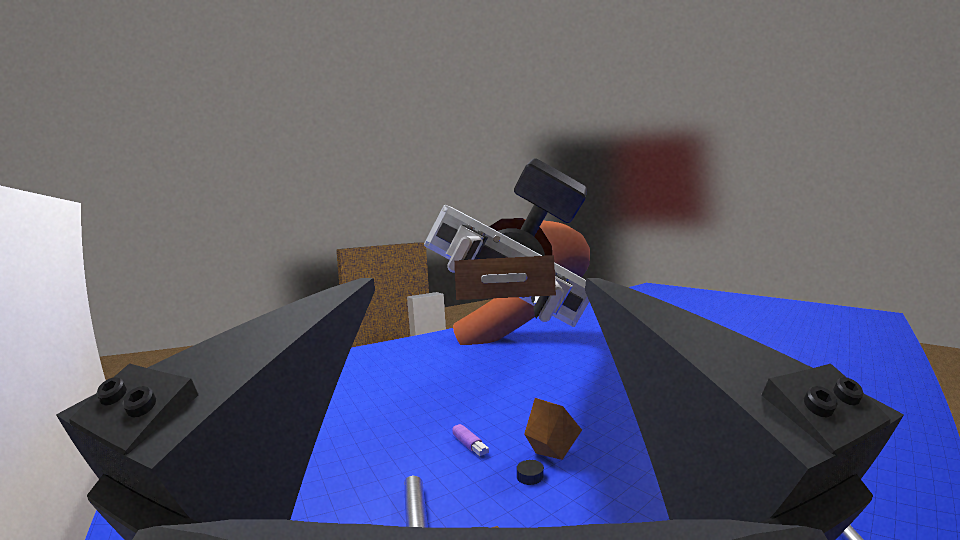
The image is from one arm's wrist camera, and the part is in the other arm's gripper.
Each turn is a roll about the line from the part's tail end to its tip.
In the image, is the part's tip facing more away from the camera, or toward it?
Toward
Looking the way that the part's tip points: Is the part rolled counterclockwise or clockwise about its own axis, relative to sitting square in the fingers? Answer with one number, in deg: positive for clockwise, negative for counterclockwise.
32
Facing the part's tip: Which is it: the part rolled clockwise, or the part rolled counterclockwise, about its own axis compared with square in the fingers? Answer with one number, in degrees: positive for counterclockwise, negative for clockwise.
32
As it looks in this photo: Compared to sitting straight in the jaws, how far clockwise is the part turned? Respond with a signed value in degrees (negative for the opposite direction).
-32
